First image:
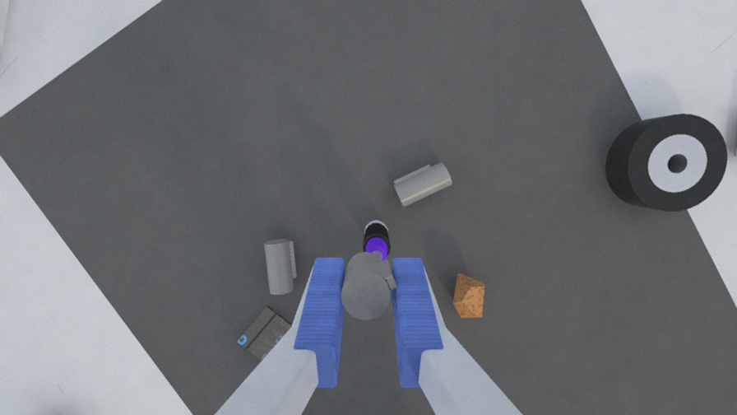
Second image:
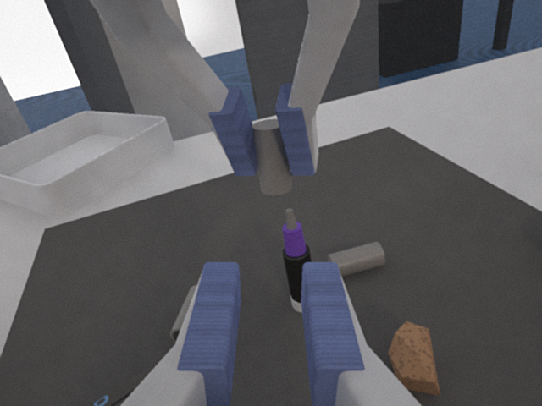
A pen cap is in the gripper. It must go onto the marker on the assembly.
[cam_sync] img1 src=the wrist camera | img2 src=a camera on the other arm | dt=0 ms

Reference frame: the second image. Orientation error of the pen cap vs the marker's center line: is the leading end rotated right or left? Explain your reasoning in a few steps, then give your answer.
Leading end at [276, 188]
30 mm back along its center line: [269, 126]
If it were straight, that would be at [265, 128]
The difference has a component of 3.9 px right
At about 2.36 px/mm, that's 3.9 / 2.36 = 1.7 mm
Its tail end leans asin(1.7 / 30) = 3° that way, so its leading end points left
Final answer: Left

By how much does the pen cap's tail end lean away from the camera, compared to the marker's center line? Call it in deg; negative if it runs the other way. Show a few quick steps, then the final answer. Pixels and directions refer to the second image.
If it were straight, the pen cap would be seen about 59° from end-on
It's seen about 63° from end-on
Its tail end leans 63 - 59 = 4° away from the camera, so its leading end points towards the camera
Final answer: +4

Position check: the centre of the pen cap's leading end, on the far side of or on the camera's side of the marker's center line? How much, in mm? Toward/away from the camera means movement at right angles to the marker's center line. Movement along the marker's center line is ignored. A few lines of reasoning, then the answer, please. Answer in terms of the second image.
The second image: leading end at [276, 188], marker at [289, 210]
The first image: leading end at [365, 270], marker at [376, 262]
Let g be the gap along the axis, d the offset away from the second image's camera, and s the offset to the right in the second image
s ≈ -4.1 mm
In the second image it looks 10.8 mm out along the axis: 0.83 g + 0.56 d + 0.01 s = 10.8
In the first image it looks 2.8 mm out along the axis: 0.3 g - 0.92 d - 0.27 s = 2.8
Solving: g = 11.7 mm, d = 2.0 mm
Final answer: 2.0 mm to the far side
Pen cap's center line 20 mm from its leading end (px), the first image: [365, 284]
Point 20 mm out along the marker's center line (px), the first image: [377, 279]
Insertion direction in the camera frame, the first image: [0.02, -0.13, 0.99]
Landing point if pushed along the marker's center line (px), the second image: [280, 209]
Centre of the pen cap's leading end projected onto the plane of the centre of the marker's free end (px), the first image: [366, 261]
